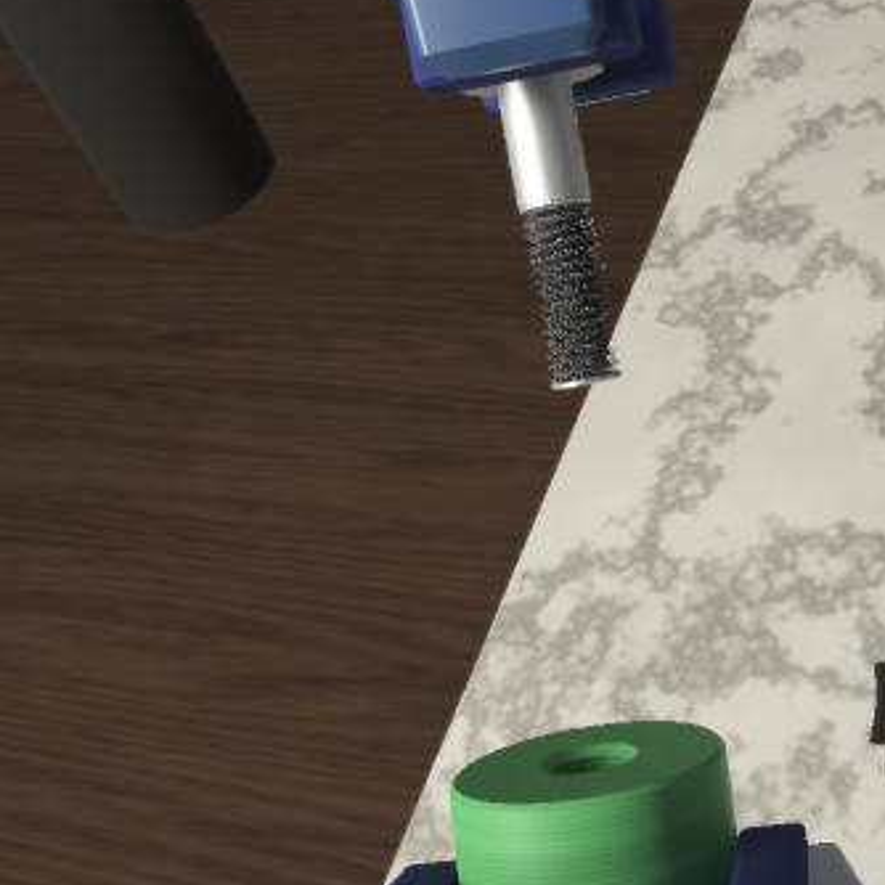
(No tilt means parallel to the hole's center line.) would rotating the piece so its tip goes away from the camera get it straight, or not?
no

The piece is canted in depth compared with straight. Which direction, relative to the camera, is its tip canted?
Away from the camera

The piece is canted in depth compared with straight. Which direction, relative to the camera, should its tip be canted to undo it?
Toward the camera

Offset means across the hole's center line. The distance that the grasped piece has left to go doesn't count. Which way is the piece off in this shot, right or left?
It's off to the right.

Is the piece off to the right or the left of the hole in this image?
The right

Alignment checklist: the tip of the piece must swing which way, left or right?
left
